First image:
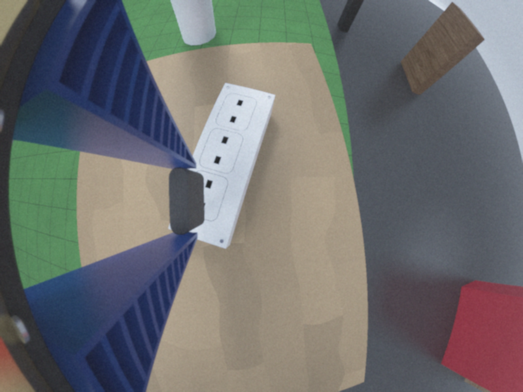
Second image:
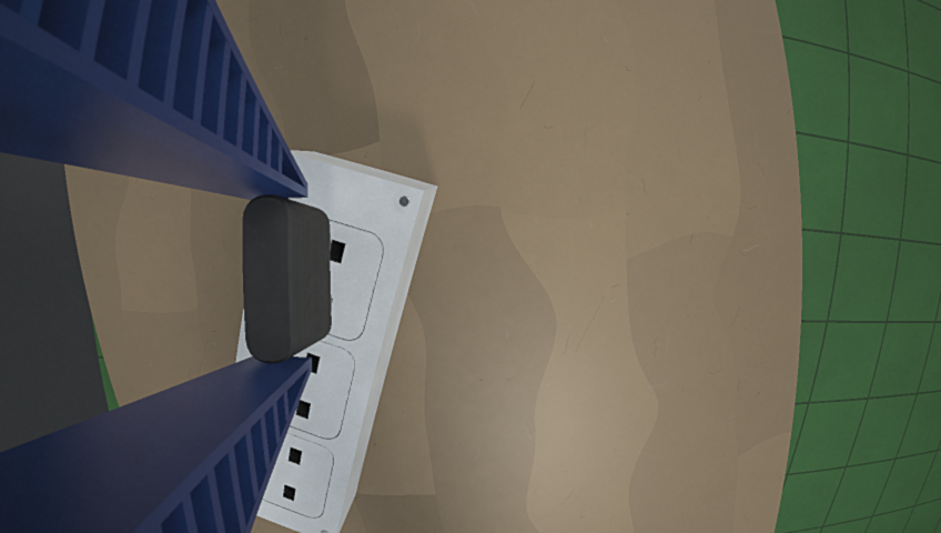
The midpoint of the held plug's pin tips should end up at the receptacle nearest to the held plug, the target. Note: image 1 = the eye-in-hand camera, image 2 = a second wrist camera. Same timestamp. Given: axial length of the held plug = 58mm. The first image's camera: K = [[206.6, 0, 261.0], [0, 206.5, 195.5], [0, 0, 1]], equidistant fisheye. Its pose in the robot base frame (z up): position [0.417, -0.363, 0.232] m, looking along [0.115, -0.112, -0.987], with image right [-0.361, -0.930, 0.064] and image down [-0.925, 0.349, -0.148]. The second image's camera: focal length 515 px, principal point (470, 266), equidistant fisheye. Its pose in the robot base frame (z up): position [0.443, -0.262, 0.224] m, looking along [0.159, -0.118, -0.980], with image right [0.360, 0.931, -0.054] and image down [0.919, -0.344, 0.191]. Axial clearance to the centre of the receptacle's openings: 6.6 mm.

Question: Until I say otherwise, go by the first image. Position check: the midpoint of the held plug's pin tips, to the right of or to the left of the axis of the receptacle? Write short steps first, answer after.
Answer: Tip at (202, 198), receptacle at (205, 195)
Gap along the axis ≈ 6.6 mm
Pushed straight in, it lands at (204, 199)
Its miss has a component of 1.0 px left
Scale that way ≈ 1.03 px/mm
Offset = 1.0 / 1.03 = 1.0 mm
Answer: left

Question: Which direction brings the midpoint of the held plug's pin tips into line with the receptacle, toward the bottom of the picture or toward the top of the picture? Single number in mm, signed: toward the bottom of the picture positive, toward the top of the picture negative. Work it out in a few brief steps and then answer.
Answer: Tip at (202, 198), receptacle at (205, 195)
Gap along the axis ≈ 6.6 mm
Pushed straight in, it lands at (204, 199)
Its miss has a component of 4.2 px toward the bottom of the picture
Scale that way ≈ 1.06 px/mm
Offset = 4.2 / 1.06 = 4.0 mm
Answer: -4.0

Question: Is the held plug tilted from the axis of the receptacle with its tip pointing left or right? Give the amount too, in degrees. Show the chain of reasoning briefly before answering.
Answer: Tip at (202, 198)
50 mm back along its center line: (182, 200)
If it were straight, that would be at (186, 188)
The difference has a component of 4.0 px left
At about 1.39 px/mm, that's 4.0 / 1.39 = 2.9 mm
Its back end leans asin(2.9 / 50) = 3° that way, so its tip points right
Answer: right, 3°

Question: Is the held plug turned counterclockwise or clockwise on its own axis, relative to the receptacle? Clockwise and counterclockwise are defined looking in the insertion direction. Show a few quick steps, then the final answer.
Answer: Across its tip, its midline runs from (202, 182) to (203, 213)
Matched to the receptacle, that would run from (206, 183) to (198, 213)
So it's rolled about 17° counterclockwise
Answer: counterclockwise

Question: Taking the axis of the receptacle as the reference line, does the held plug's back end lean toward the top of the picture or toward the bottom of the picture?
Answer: down

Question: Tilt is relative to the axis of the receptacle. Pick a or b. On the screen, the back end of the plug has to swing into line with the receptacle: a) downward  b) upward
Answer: b
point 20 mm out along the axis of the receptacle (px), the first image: (200, 191)
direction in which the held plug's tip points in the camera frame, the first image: [-0.01, -0.02, 1.00]
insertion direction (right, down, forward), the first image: [-0.06, 0.15, 0.99]
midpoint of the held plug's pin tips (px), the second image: (326, 272)
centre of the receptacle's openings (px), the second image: (329, 279)
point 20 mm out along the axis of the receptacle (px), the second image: (311, 291)
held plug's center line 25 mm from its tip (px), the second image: (305, 275)
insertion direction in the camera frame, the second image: [0.05, -0.19, 0.98]
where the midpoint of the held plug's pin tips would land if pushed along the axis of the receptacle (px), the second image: (331, 268)

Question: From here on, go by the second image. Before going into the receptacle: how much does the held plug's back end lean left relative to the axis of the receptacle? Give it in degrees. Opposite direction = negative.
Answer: -3

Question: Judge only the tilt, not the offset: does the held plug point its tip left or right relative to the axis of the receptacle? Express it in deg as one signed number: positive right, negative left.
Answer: -3
